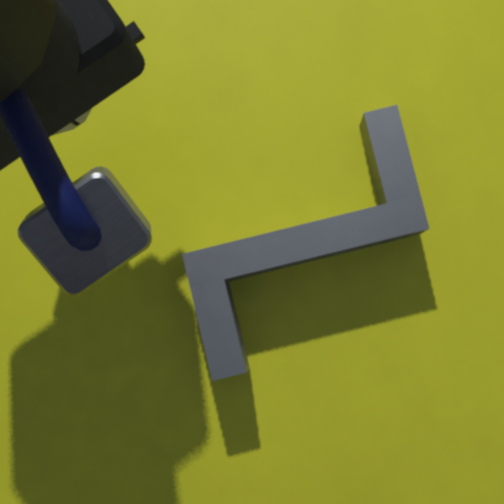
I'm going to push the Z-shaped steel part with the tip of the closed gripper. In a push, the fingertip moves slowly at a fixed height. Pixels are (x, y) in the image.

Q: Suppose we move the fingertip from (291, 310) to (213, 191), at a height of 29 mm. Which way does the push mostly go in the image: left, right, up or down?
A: up

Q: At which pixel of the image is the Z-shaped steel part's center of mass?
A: (305, 243)

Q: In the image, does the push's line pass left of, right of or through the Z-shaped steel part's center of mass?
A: Left of it

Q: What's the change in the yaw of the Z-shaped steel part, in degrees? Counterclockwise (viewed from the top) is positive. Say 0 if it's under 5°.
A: -32
